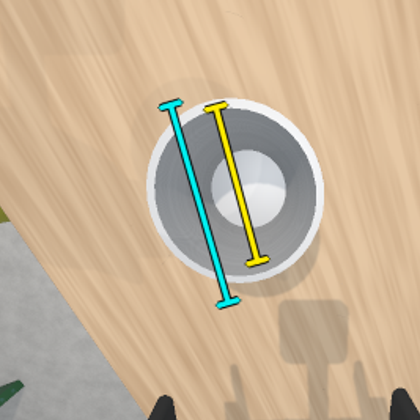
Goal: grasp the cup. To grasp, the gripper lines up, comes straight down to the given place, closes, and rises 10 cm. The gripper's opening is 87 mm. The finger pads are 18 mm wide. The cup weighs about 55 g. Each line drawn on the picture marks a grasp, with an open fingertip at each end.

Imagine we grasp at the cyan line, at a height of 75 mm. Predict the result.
The fingers miss it, and close on air.
